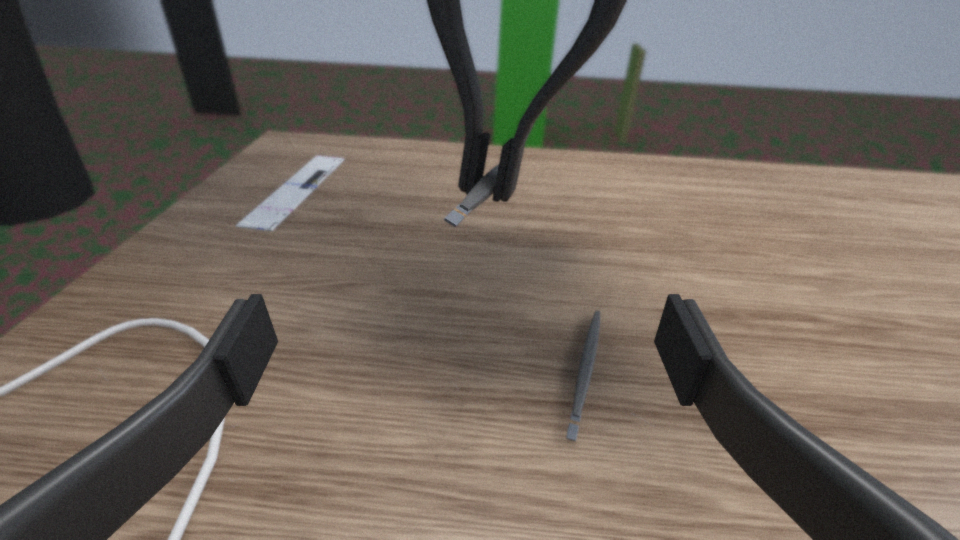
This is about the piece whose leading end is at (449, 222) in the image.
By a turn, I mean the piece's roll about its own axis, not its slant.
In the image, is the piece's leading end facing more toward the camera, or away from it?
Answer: Toward

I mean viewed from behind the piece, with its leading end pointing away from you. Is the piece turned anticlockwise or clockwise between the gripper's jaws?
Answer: Anticlockwise
